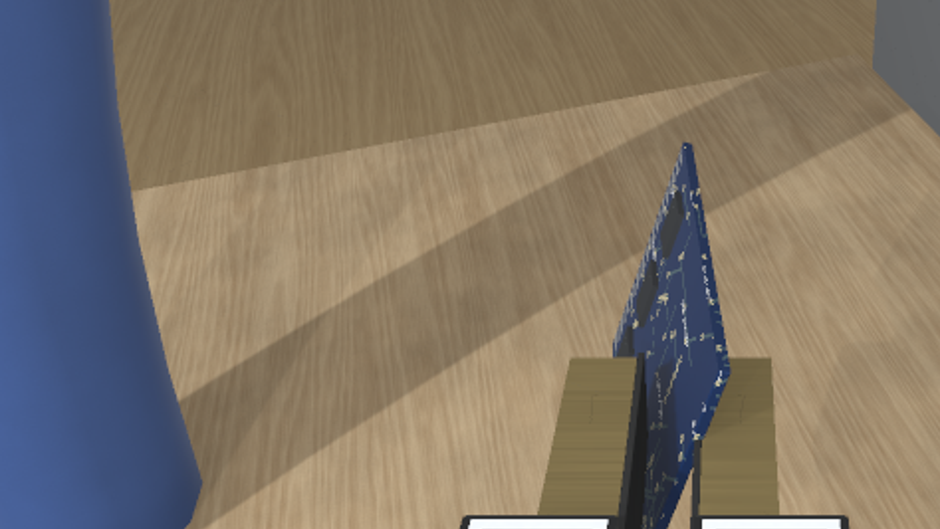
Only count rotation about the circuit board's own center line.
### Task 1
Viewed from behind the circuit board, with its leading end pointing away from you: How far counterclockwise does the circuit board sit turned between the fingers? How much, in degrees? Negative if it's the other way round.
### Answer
-18.4
